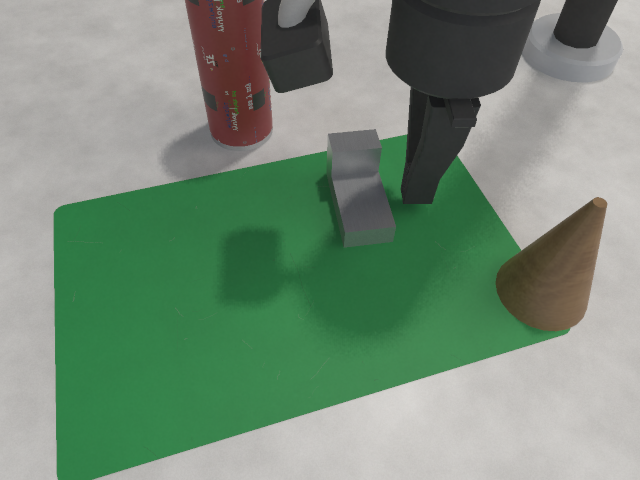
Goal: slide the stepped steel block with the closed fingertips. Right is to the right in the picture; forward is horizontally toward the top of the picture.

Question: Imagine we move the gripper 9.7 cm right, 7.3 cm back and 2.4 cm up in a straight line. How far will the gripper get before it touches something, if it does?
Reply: About 7.9 cm
